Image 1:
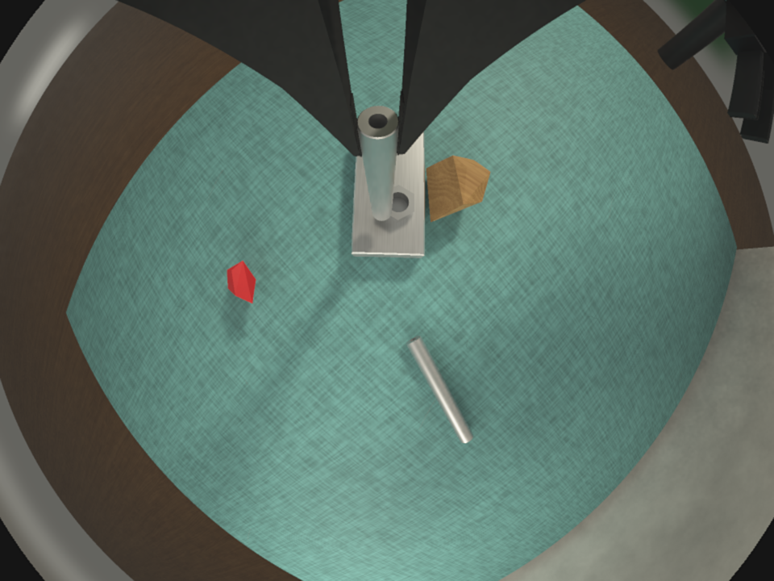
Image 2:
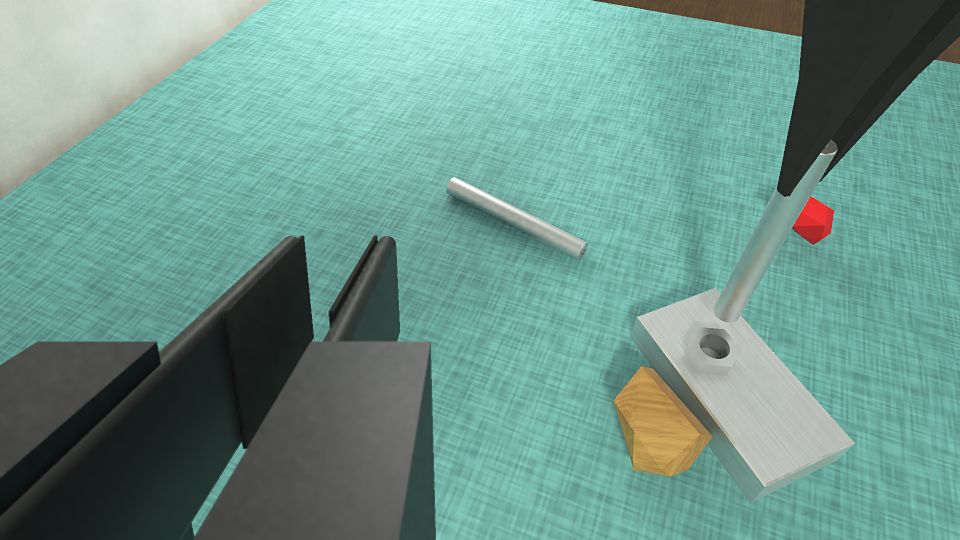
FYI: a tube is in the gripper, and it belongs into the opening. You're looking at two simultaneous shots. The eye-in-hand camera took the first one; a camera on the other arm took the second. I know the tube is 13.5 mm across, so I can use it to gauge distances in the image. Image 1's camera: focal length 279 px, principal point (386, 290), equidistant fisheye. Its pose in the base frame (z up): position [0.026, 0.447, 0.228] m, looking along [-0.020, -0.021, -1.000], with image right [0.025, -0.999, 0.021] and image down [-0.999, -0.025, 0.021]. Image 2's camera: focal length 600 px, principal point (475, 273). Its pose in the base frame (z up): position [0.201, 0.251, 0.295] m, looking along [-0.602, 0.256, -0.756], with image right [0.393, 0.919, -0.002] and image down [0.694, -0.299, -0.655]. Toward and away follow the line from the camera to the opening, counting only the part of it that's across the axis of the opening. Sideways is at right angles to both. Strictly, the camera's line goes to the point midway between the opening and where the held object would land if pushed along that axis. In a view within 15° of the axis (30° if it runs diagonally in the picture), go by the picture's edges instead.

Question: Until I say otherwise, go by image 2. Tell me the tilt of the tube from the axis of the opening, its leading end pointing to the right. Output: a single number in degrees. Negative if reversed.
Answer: -1

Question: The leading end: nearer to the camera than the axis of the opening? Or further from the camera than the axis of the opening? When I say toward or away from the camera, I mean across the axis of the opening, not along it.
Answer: Further

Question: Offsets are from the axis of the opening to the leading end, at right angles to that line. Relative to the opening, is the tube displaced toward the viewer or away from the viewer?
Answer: Away from the viewer
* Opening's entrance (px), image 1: (398, 202)
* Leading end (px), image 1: (381, 211)
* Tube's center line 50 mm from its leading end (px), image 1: (380, 185)
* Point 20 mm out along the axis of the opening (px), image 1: (400, 193)
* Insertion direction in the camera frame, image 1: [-0.02, -0.02, 1.00]
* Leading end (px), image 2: (726, 312)
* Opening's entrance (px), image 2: (714, 346)
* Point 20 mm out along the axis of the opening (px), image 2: (726, 324)
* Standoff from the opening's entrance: 0.011 m
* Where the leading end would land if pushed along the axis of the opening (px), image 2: (720, 324)
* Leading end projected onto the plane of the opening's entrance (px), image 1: (381, 215)
